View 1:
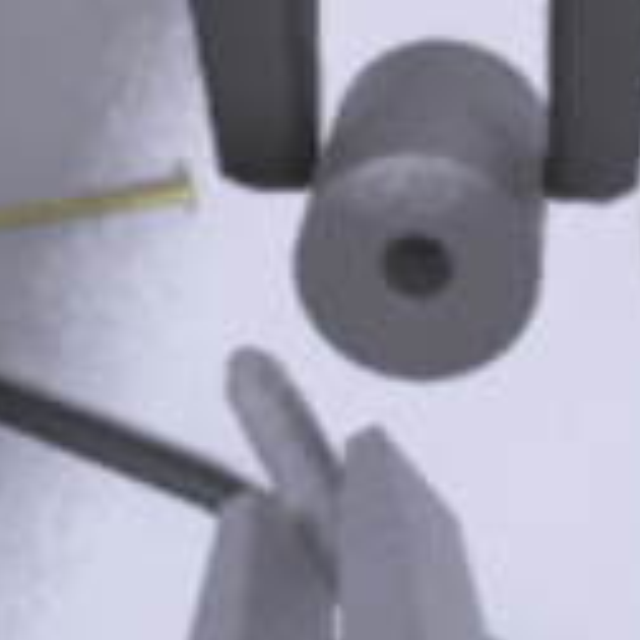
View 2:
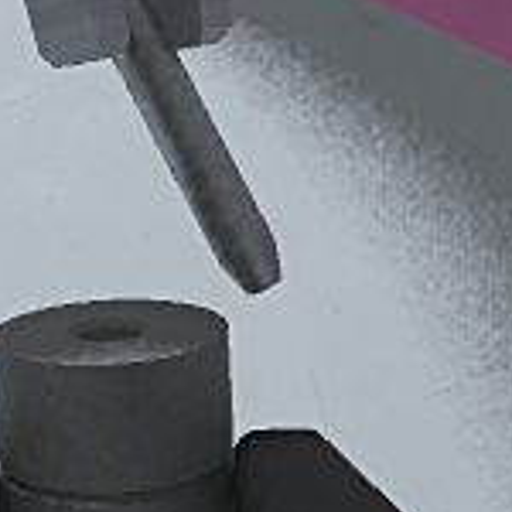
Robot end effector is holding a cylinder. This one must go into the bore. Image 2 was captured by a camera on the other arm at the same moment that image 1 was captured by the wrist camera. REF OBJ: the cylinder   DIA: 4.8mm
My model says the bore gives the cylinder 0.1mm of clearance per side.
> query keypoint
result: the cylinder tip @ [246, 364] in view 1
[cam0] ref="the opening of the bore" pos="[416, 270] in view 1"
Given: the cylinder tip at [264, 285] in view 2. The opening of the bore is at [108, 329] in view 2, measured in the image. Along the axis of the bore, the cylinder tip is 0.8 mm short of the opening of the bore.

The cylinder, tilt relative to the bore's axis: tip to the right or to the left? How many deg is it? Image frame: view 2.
Right, 25 degrees
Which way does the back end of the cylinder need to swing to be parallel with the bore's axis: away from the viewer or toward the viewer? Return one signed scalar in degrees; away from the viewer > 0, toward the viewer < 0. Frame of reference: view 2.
-2
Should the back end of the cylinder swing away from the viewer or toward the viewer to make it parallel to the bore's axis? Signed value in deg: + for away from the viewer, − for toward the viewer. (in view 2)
-2
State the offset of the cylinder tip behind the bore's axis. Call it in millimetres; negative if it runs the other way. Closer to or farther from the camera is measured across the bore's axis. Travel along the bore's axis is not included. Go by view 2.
8
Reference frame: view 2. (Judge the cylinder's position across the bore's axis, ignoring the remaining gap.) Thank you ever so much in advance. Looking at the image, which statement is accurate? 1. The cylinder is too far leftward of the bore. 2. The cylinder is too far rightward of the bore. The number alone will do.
2
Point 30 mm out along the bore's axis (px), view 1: [372, 495]
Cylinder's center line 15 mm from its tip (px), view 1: [307, 474]
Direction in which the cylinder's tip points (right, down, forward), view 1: [-0.32, -0.35, 0.88]
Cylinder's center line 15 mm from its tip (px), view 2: [176, 116]
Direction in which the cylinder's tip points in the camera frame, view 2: [0.46, 0.89, 0.01]
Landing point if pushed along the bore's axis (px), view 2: [265, 295]
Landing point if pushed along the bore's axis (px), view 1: [248, 359]
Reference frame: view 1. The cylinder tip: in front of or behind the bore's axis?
Behind
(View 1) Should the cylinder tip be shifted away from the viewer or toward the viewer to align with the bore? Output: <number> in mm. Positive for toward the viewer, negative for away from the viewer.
10
